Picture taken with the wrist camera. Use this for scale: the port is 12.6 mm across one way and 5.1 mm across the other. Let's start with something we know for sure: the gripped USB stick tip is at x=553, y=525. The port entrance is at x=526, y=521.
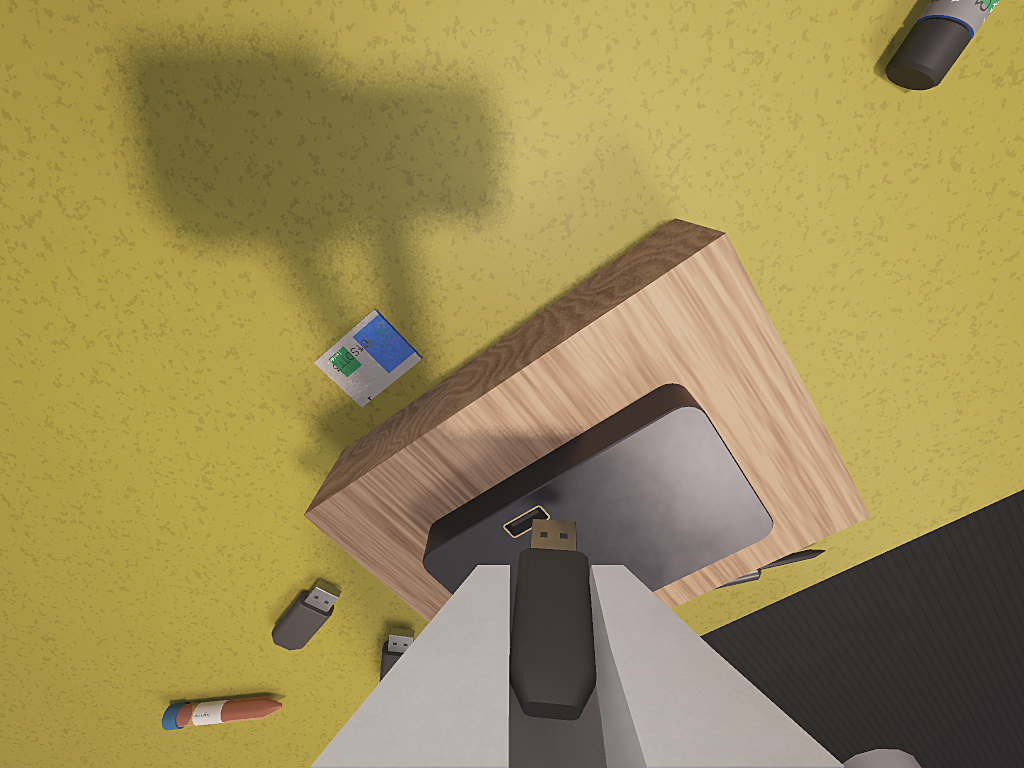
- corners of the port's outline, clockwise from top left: x=504, y=526, x=539, y=506, x=549, y=517, x=514, y=536
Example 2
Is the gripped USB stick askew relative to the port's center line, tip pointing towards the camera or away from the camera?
towards
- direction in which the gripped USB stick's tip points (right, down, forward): [0.09, -0.48, 0.87]
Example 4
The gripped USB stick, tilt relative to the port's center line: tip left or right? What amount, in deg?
5 degrees right
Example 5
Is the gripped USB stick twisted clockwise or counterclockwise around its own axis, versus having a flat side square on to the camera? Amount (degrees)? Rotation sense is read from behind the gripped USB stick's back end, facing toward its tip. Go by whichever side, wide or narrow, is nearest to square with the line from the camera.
2 degrees clockwise
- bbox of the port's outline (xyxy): [504, 506, 549, 536]
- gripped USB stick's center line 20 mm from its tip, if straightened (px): x=560, y=584
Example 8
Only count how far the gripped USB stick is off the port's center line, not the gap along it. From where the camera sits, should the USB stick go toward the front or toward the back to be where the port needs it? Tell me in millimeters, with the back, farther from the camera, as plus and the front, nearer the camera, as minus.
+4 mm
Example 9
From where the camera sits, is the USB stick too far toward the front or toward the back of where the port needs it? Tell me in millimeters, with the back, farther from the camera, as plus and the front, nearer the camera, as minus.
-4 mm
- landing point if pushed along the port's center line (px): x=551, y=510
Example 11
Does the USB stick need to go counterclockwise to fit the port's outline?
Yes
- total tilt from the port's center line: 6 degrees
